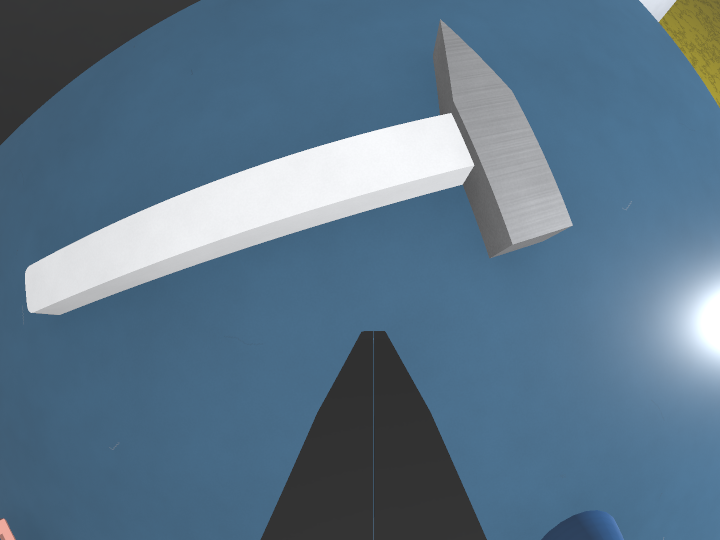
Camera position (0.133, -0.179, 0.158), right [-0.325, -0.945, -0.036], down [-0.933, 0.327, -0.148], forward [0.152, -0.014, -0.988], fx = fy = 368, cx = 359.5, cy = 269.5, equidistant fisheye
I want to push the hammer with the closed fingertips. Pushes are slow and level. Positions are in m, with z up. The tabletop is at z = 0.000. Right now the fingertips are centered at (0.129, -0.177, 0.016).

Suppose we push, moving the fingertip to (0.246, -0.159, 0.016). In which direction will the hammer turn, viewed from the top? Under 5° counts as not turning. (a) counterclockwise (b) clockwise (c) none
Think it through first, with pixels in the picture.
The push goes from (373, 334) to (253, 104).
In the picture, it goes mostly up.
The center of mass is at (459, 153).
The push's line passes left of the center of mass.
Pushing up, left of the center of mass, turns it clockwise.
Answer: b

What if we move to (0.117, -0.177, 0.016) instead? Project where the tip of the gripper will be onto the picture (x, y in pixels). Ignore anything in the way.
(383, 363)

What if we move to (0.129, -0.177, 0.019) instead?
(373, 334)
